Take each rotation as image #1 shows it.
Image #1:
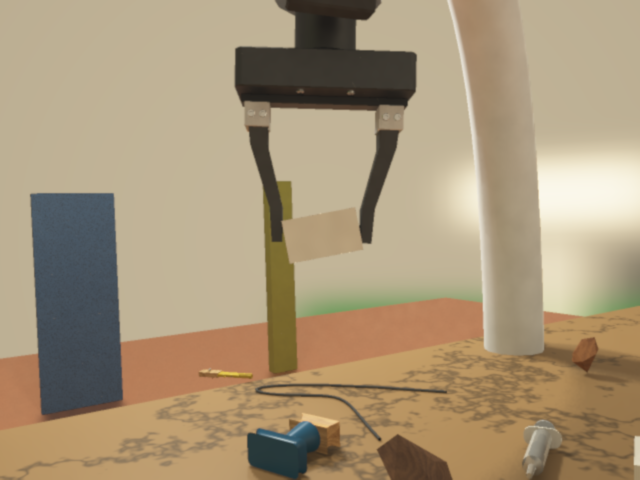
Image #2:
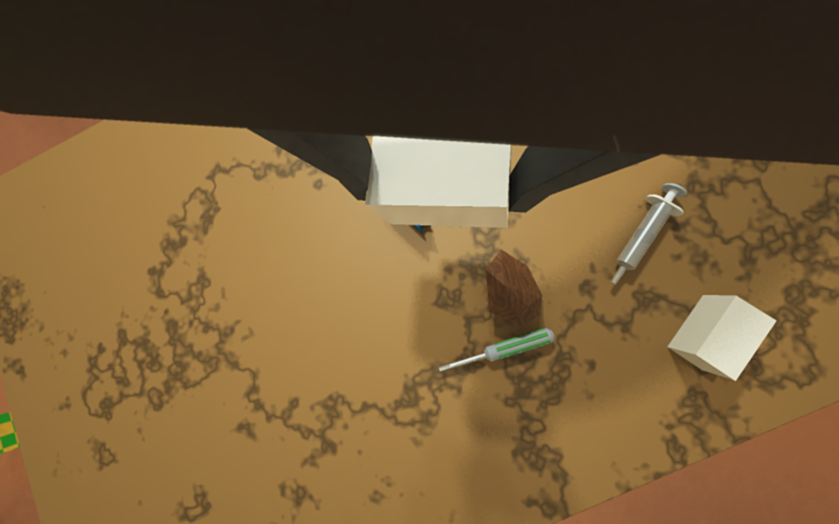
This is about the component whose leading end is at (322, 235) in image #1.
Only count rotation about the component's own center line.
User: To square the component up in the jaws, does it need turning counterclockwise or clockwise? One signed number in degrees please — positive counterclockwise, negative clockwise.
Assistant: -12
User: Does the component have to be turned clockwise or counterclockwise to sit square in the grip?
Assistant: Clockwise
